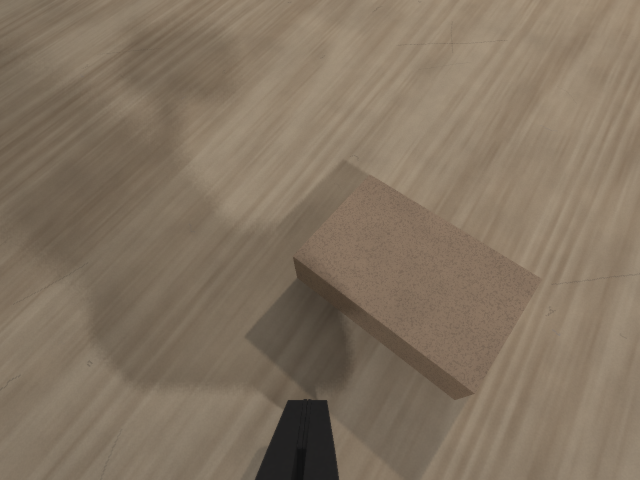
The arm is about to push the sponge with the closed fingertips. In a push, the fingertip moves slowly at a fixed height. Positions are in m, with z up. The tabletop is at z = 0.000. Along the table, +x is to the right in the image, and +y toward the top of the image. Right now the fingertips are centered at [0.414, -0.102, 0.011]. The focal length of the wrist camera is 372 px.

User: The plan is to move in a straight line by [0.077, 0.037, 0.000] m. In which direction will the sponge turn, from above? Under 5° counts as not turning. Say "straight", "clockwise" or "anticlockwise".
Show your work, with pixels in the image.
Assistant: The push goes from [307, 413] to [466, 331].
In the image, it goes mostly right.
The center of mass is at [409, 278].
The push's line passes below the center of mass.
Pushing right, below the center of mass, turns it counterclockwise.
Answer: anticlockwise
